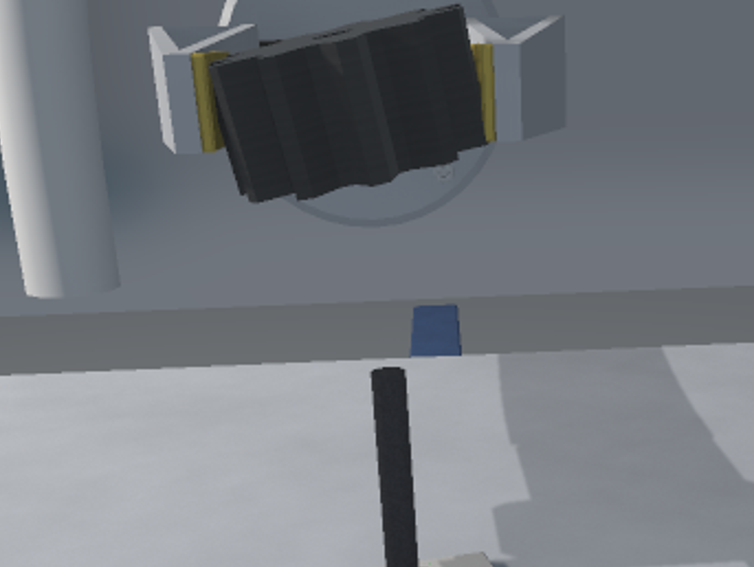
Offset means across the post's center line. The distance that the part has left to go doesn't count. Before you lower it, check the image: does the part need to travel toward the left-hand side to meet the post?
No
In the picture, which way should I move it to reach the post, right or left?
right
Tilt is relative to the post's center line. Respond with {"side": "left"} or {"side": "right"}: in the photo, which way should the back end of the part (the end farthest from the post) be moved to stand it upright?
{"side": "right"}
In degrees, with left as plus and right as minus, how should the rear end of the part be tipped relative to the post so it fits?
-10°
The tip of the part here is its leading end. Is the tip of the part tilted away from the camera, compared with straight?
Yes
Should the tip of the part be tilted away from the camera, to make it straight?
No
